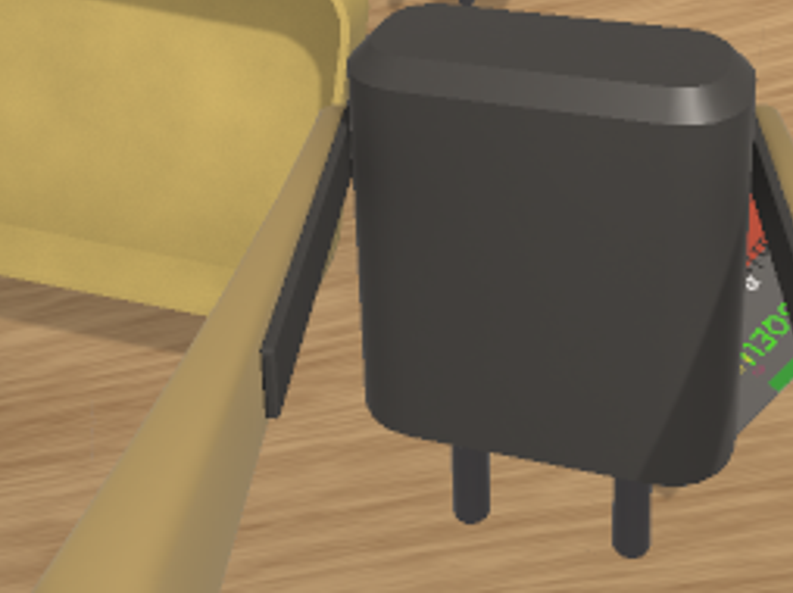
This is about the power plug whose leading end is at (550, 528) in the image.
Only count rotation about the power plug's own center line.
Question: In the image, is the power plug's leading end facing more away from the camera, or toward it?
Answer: Away
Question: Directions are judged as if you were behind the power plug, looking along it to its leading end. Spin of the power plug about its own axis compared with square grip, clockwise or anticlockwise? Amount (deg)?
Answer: Clockwise, 14°
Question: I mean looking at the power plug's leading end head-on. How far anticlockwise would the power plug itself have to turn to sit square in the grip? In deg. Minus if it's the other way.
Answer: -14
